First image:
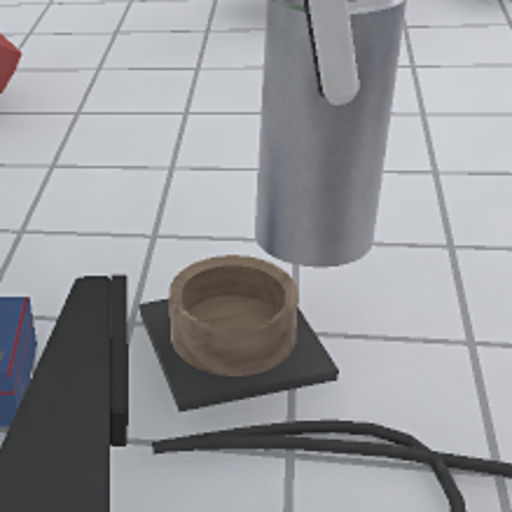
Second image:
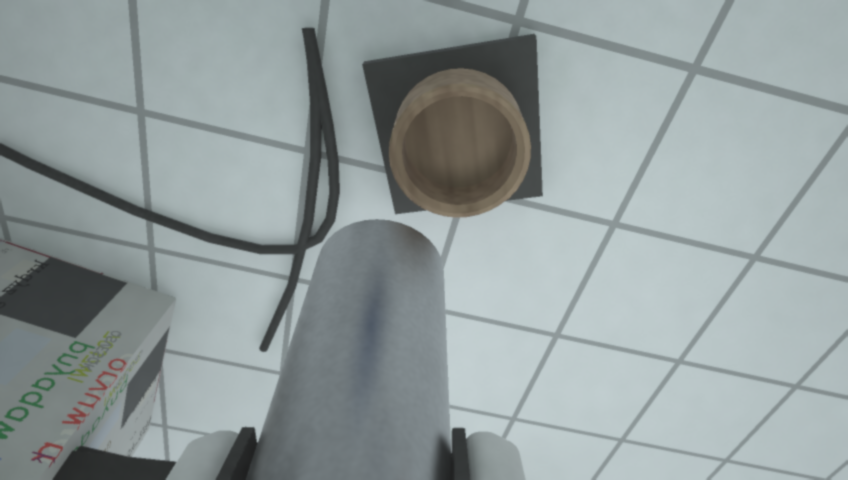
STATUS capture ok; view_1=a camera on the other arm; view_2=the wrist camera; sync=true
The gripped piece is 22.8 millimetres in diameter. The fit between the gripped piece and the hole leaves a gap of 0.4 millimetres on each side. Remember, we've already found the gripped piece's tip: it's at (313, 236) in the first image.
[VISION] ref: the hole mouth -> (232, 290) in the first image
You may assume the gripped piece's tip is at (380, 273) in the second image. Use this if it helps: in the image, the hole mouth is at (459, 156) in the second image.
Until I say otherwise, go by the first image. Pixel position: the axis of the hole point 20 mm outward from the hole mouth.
(232, 215)
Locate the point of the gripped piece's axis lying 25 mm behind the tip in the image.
(324, 119)
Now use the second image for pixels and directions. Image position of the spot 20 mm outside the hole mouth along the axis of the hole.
(461, 201)
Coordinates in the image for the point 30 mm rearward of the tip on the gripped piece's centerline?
(361, 415)
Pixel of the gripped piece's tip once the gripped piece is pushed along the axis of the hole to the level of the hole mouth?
(392, 214)
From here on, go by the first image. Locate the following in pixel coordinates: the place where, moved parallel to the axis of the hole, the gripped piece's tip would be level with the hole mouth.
(307, 323)
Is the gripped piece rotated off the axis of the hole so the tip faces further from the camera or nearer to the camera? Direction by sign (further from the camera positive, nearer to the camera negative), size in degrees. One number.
-2
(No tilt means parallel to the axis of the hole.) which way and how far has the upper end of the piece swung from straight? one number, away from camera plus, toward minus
+2°
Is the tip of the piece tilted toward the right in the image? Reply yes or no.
no
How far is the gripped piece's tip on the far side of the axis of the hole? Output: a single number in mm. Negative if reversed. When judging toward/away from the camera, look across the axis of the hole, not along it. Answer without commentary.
-10.8
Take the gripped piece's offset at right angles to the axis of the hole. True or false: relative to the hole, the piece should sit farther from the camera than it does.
True
